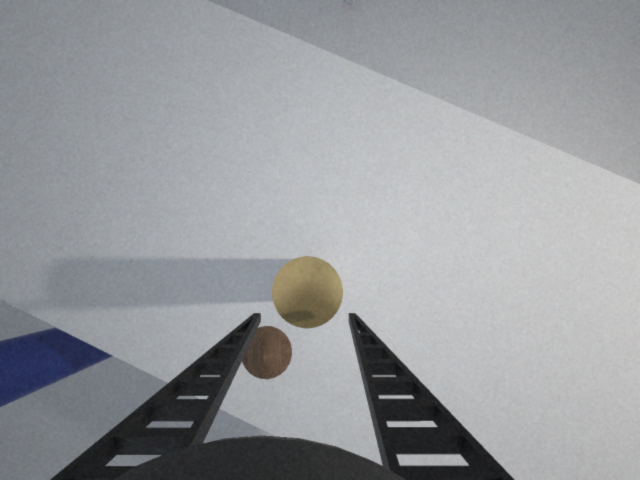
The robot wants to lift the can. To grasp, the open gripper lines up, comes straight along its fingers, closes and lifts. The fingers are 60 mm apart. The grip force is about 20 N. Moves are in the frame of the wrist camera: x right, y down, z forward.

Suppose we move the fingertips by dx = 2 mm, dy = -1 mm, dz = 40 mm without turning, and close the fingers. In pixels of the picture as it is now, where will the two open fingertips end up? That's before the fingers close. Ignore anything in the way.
[274, 301] and [344, 301]

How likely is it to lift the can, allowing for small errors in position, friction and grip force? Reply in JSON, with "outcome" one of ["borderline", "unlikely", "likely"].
{"outcome": "likely"}

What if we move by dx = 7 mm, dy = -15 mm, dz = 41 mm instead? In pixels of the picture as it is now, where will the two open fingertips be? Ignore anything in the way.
[280, 284] and [350, 284]

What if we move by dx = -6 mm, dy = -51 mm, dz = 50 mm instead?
[267, 242] and [334, 242]
